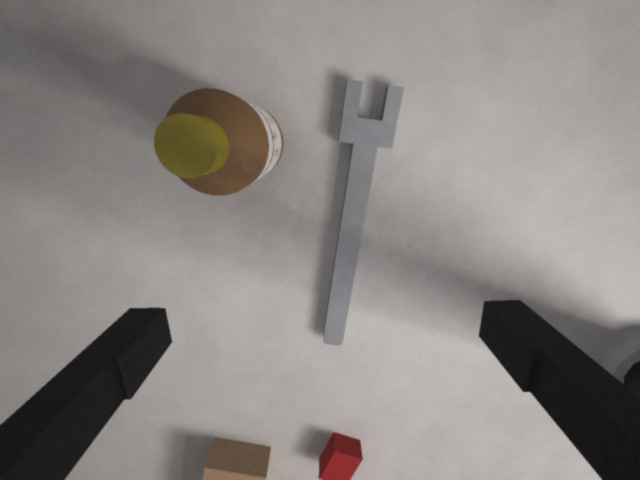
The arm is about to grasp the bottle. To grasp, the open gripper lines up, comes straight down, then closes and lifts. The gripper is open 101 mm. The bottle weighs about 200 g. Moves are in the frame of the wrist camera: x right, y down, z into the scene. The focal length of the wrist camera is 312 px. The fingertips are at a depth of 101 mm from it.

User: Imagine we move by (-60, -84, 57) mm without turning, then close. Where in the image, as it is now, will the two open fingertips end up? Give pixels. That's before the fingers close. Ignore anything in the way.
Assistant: (104, 129) and (303, 124)

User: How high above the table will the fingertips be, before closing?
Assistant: 110 mm

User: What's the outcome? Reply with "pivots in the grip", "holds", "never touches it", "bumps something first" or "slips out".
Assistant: holds
